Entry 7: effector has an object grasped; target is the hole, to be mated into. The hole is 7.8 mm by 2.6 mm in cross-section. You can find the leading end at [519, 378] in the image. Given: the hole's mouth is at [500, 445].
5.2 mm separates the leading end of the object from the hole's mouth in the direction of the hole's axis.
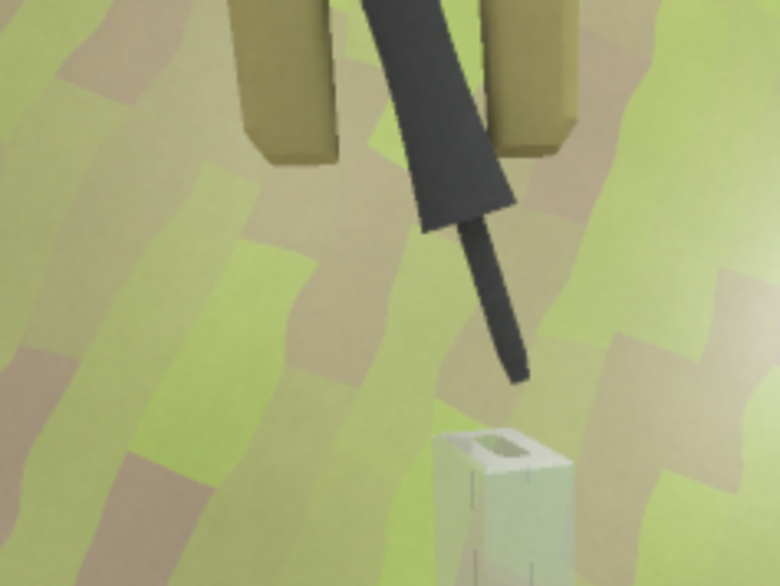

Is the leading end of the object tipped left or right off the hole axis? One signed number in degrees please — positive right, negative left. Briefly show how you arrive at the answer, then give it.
Leading end at [519, 378]
20 mm back along its center line: [434, 111]
If it were straight, that would be at [516, 97]
The difference has a component of 82.4 px left
At about 14.09 px/mm, that's 82.4 / 14.09 = 5.8 mm
Its tail end leans asin(5.8 / 20) = 17° that way, so its leading end points right
Final answer: 17
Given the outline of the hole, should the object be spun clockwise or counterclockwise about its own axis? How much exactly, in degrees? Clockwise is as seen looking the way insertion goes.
17 degrees counterclockwise
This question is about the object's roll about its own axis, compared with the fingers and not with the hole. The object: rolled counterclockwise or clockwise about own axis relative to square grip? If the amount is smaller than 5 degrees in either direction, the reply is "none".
none
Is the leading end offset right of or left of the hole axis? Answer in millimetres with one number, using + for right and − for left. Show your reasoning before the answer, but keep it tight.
Leading end at [519, 378], hole at [500, 445]
Gap along the axis ≈ 5.2 mm
Pushed straight in, it lands at [519, 445]
Its miss has a component of 19.6 px right
Scale that way ≈ 13.1 px/mm
Offset = 19.6 / 13.1 = 1.5 mm
Final answer: 1.5
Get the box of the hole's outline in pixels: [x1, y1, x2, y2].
[472, 435, 529, 457]
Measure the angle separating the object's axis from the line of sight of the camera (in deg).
82
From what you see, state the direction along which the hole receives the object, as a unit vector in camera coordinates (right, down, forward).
[0.00, 0.95, 0.31]
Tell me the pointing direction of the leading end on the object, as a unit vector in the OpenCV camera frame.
[0.29, 0.92, 0.26]
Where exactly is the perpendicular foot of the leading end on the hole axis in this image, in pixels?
[499, 378]
